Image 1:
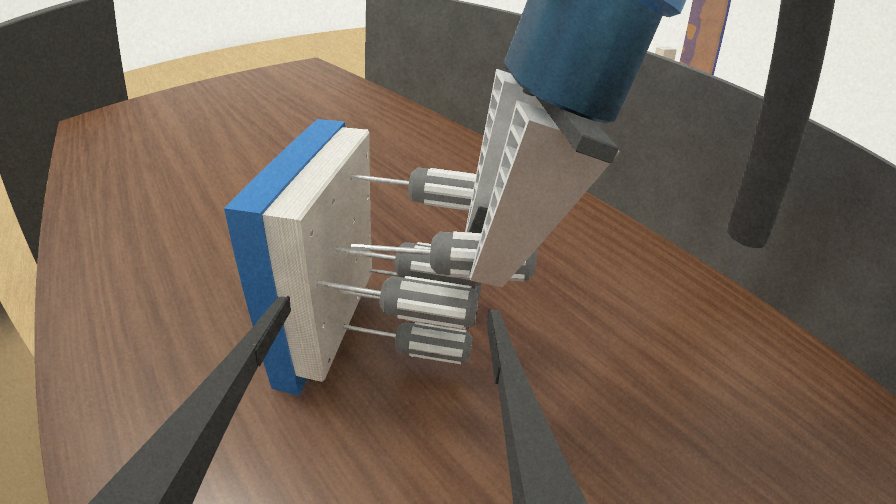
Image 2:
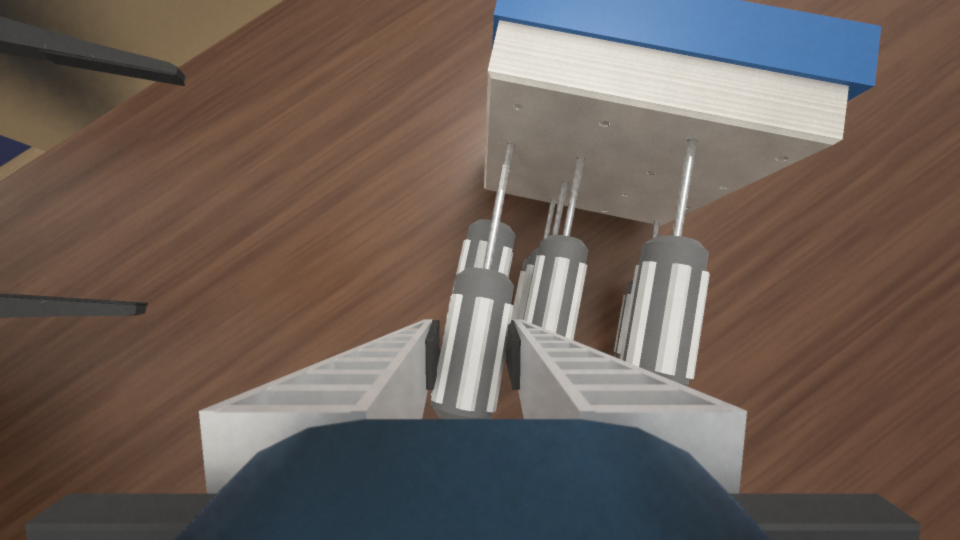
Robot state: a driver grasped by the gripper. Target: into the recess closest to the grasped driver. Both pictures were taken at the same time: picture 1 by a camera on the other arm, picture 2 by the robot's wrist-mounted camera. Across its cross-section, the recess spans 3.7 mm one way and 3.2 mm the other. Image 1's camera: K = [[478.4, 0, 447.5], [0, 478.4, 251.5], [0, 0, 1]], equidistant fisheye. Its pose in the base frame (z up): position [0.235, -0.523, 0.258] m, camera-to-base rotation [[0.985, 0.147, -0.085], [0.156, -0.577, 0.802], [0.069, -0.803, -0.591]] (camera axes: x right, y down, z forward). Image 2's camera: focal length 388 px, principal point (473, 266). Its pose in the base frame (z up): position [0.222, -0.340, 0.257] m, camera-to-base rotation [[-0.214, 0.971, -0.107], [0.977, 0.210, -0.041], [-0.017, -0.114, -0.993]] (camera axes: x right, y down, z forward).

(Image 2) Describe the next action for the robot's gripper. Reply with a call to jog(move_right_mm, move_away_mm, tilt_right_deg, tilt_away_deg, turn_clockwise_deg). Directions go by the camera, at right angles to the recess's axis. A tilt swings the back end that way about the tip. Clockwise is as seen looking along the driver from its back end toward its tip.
jog(-0.1, -4.4, -2, 4, -14)
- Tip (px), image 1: (351, 246)
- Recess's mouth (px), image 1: (311, 233)
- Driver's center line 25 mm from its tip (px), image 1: (400, 250)
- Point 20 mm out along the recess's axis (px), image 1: (349, 239)
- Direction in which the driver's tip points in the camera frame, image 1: [-0.99, -0.07, 0.10]
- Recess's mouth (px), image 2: (518, 106)
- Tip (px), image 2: (505, 165)
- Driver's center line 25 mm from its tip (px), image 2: (494, 230)
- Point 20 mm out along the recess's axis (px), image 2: (506, 158)
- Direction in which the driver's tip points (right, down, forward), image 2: [0.18, -0.97, 0.18]
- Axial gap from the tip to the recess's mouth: 21 mm
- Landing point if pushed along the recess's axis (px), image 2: (517, 113)
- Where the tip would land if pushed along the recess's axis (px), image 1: (312, 240)

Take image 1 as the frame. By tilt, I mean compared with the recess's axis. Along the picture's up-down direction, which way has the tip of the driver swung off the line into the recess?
Downward

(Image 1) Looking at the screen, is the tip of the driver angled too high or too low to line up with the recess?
Too low
